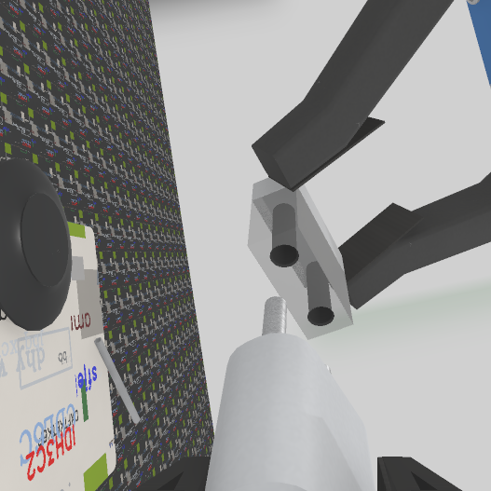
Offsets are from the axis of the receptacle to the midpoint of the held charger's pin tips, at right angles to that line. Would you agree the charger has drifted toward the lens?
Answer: No

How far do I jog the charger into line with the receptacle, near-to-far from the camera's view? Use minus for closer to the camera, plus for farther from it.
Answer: -6 mm

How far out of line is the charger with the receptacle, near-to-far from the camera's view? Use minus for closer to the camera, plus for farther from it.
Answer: +6 mm

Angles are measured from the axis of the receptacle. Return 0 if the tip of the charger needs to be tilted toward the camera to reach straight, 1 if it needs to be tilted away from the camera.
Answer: 0

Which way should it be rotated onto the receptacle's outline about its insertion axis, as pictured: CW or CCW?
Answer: CW

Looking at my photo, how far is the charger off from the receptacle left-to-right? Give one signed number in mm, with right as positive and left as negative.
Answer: -1 mm
